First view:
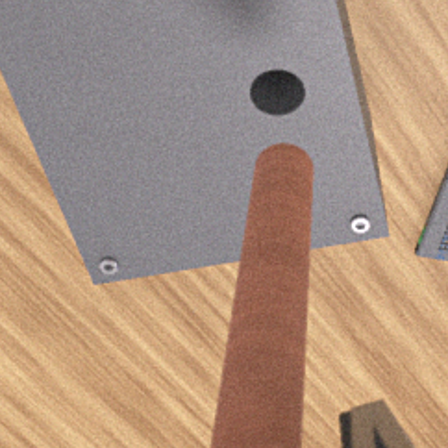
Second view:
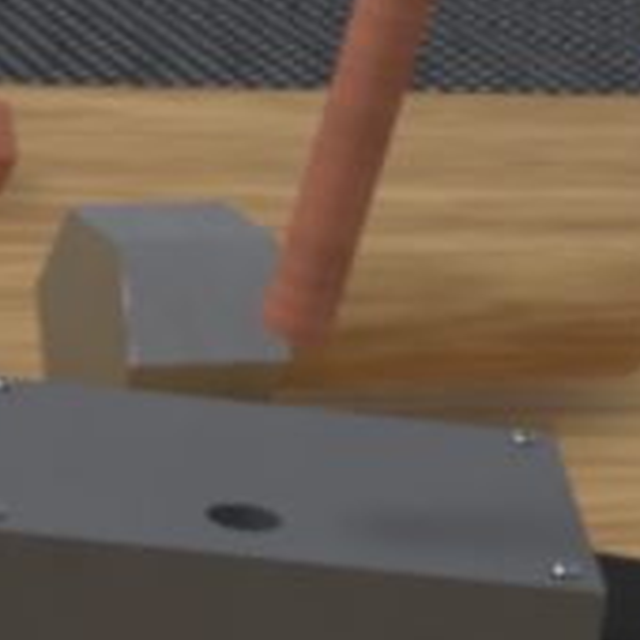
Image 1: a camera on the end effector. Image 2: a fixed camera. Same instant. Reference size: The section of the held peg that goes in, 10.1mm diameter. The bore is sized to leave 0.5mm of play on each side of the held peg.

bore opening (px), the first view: (277, 92)
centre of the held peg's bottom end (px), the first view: (284, 169)
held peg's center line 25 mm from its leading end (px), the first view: (275, 255)
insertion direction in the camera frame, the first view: [0.03, -0.48, 0.88]
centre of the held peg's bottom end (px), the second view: (293, 333)
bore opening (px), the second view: (244, 517)
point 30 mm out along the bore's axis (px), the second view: (270, 318)
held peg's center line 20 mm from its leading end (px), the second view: (334, 200)
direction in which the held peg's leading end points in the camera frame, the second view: [-0.26, 0.91, 0.32]
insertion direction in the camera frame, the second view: [-0.11, 0.93, 0.35]
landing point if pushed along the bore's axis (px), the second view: (267, 524)
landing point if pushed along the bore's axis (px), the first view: (282, 77)
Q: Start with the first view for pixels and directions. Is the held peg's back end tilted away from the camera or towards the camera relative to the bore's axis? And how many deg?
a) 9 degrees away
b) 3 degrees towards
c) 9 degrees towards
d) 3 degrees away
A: c
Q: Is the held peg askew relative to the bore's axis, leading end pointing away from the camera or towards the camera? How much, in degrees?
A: 9 degrees away
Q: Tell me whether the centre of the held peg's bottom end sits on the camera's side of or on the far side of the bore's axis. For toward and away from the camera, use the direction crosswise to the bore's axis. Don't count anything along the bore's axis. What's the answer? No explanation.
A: camera's side
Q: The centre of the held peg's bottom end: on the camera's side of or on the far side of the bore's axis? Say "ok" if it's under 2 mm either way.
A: camera's side
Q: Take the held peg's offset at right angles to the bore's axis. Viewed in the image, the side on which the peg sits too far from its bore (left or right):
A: Right
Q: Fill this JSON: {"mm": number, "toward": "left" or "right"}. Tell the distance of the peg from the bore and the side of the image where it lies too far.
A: {"mm": 1, "toward": "right"}
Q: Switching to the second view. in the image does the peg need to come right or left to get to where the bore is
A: left
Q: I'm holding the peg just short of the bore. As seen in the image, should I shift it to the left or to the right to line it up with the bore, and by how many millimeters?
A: To the left, 3 mm
